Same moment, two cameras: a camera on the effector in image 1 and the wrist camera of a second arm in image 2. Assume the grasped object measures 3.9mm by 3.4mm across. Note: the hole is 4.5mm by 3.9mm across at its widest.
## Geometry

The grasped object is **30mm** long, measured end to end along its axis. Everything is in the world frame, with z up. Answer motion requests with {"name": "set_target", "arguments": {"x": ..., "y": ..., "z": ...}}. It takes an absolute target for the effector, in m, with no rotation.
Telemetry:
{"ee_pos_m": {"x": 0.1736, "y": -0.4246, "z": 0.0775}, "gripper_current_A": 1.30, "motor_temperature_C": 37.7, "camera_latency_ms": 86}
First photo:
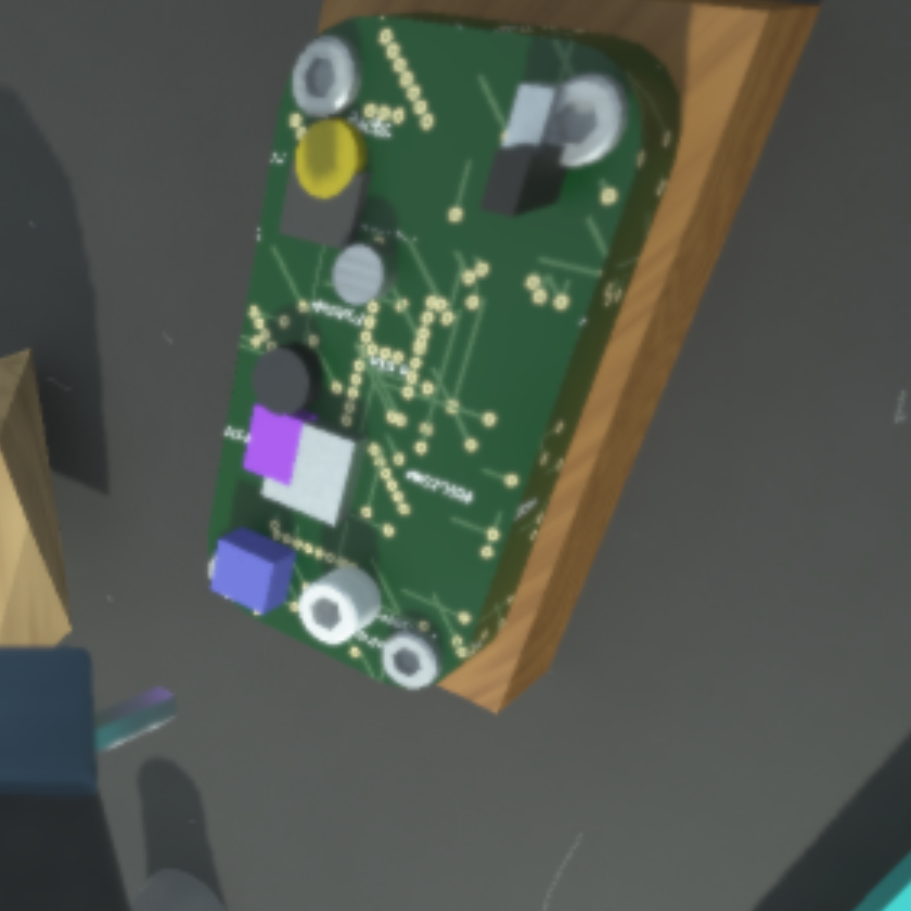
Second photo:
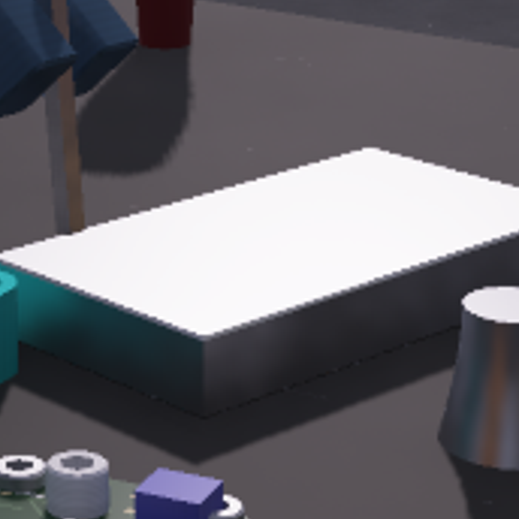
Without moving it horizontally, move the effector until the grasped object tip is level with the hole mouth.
{"name": "set_target", "arguments": {"x": 0.1736, "y": -0.4246, "z": 0.0477}}

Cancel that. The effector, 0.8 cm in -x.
{"name": "set_target", "arguments": {"x": 0.1656, "y": -0.4246, "z": 0.0775}}
